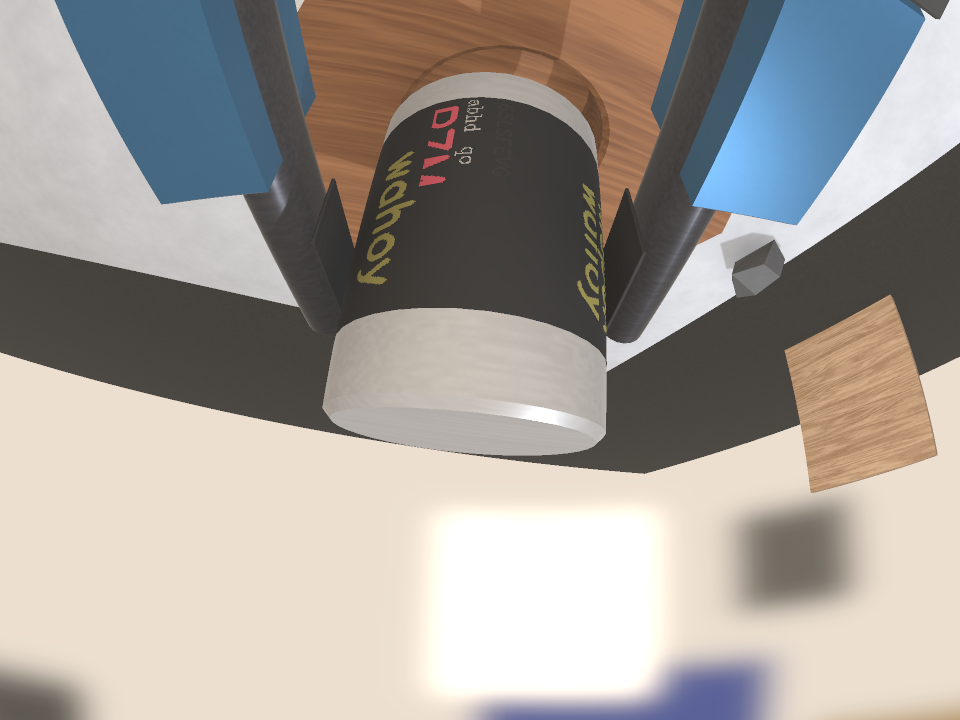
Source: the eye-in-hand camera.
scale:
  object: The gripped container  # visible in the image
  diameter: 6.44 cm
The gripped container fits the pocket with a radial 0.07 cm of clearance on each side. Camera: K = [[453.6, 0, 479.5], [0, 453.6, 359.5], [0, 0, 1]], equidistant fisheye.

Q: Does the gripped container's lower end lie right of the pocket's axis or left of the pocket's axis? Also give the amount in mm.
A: Left, 3.6 mm

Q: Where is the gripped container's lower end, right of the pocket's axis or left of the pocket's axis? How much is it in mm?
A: Left, 3.6 mm

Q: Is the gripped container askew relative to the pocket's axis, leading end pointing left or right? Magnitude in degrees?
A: Right, 3°

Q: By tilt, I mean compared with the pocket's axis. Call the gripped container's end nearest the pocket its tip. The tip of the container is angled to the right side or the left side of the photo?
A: It is angled to the right side.

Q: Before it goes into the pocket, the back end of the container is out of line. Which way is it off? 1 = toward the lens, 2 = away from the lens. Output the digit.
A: 2

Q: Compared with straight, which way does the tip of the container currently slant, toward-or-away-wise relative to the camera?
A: Toward the camera

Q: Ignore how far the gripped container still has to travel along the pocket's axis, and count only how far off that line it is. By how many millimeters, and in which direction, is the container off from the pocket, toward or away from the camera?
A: 1.7 mm toward the camera

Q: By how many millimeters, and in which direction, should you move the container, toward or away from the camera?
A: 1.7 mm away from the camera
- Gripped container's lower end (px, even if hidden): (490, 151)
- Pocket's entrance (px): (502, 139)
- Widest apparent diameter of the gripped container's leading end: 195 px
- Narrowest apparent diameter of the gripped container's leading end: 133 px
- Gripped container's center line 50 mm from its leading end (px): (476, 292)
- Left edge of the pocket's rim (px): (402, 140)
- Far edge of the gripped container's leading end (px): (491, 208)
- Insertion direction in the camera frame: [0.03, -0.91, 0.42]
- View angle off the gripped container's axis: 45°

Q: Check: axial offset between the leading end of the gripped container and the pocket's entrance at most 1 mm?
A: No
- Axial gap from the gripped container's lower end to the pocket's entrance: 8.5 mm
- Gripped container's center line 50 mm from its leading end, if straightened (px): (486, 281)
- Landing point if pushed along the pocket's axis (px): (491, 135)
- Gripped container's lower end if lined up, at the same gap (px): (502, 155)
